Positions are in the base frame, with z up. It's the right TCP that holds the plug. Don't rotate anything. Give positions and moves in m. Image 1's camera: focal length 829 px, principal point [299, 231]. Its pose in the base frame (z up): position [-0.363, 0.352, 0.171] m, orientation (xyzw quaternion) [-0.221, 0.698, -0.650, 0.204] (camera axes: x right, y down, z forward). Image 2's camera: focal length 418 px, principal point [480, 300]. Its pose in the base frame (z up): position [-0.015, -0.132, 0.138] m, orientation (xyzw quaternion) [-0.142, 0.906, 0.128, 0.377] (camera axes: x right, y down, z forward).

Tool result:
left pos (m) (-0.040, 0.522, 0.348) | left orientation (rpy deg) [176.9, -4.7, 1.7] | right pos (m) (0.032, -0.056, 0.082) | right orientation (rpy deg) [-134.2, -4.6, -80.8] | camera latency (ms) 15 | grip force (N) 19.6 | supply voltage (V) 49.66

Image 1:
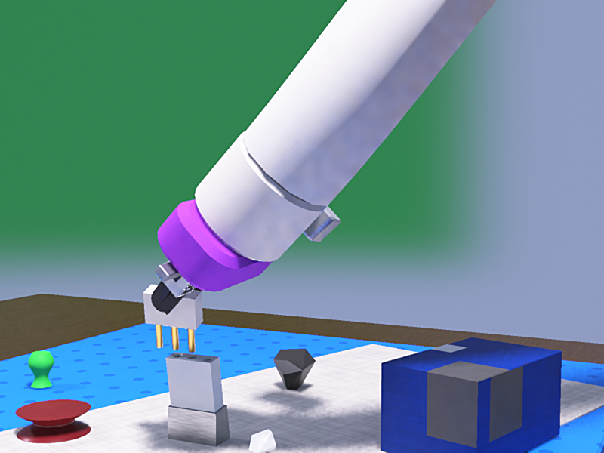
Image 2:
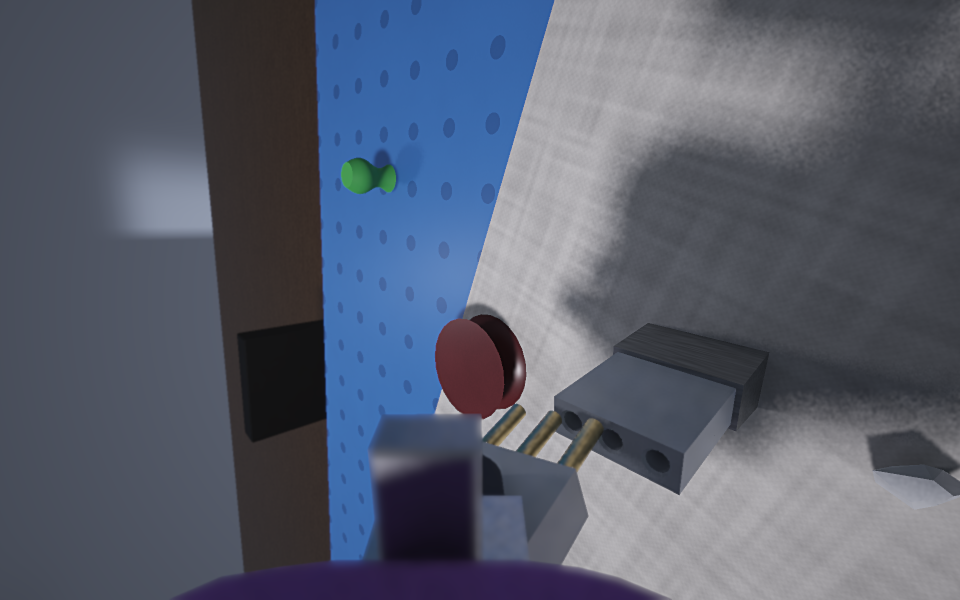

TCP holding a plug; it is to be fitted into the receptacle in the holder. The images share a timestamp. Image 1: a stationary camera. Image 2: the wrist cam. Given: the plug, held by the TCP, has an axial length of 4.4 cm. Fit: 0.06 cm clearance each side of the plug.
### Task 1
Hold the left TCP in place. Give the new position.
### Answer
(-0.040, 0.522, 0.348)
